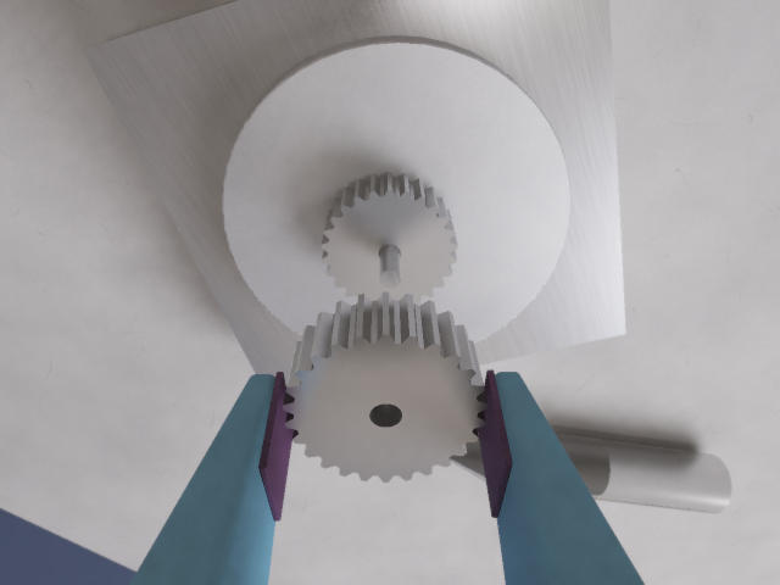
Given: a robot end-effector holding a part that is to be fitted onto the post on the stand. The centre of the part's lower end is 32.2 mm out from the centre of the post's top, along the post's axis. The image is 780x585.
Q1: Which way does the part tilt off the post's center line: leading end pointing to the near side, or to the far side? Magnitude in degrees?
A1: 0 degrees
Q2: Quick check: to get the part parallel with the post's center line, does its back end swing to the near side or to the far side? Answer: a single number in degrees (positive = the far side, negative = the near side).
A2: 0
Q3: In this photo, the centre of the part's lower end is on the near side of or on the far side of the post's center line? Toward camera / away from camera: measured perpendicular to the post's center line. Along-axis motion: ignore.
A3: far side
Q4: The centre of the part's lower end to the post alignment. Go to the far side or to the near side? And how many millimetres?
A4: near side, 1.3 mm
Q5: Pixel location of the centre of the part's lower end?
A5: (385, 368)
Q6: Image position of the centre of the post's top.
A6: (390, 279)
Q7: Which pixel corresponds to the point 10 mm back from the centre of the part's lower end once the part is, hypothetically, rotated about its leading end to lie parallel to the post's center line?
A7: (385, 404)
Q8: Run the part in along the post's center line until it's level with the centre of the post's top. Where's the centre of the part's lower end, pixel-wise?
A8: (385, 284)
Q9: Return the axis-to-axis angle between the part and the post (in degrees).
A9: 0 degrees
